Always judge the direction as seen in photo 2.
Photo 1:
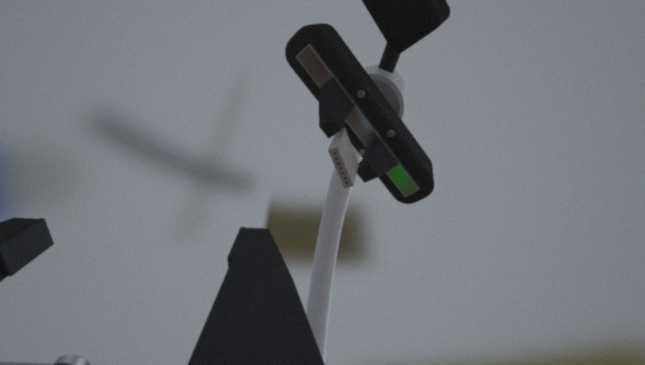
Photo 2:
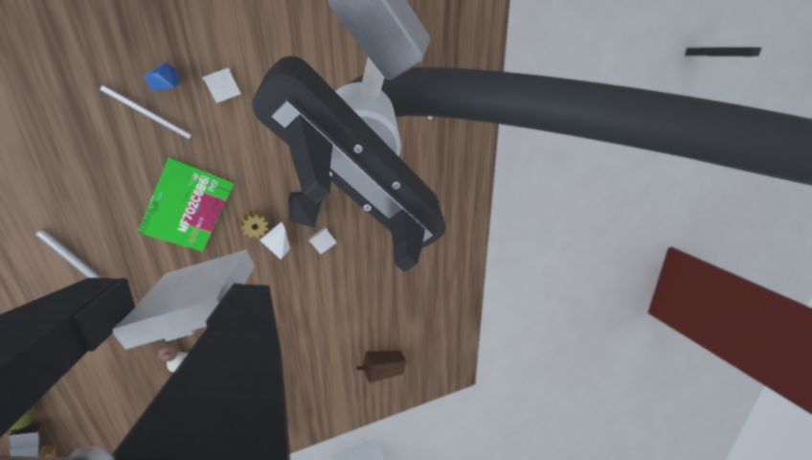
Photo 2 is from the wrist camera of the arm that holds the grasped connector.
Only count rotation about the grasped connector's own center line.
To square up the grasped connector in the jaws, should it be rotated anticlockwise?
No

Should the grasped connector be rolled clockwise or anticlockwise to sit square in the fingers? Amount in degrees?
Clockwise, 19°
